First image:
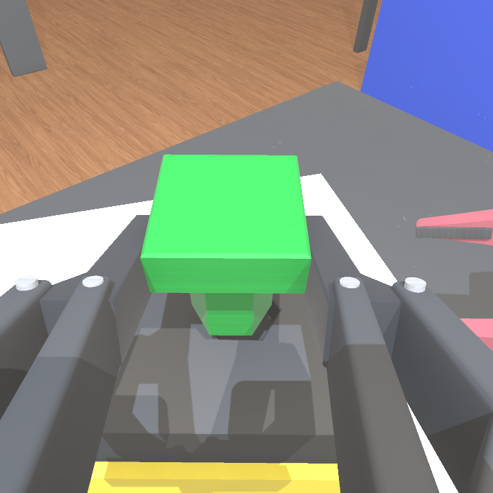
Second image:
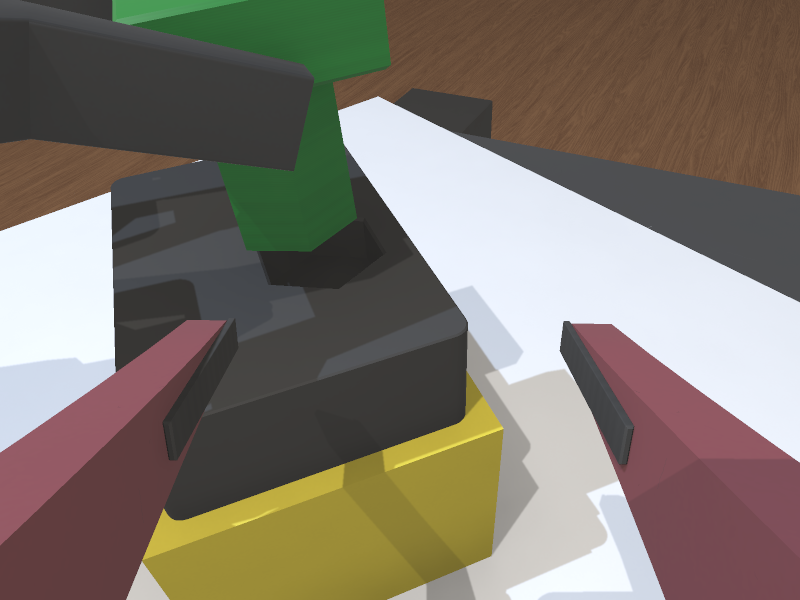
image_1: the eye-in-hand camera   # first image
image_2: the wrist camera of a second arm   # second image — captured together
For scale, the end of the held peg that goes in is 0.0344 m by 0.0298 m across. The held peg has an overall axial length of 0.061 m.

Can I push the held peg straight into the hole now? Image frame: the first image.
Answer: No. Tilt the held peg's top 2.5 degrees farther from the camera, pivoting on its tip. Shift the held peg 4.1 mm right and 4.3 mm farther from the camera. Then slide it straight in.
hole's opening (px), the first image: (240, 308)
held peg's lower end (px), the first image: (231, 304)
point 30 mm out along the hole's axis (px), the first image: (242, 264)
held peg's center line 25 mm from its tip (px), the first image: (230, 268)
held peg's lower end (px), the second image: (295, 218)
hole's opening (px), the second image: (319, 249)
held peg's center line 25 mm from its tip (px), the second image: (273, 131)
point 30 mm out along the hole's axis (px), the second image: (301, 149)
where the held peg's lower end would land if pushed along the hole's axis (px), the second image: (300, 245)
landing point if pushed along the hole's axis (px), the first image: (231, 316)

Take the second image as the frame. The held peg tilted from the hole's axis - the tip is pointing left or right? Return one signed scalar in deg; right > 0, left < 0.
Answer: 2.7
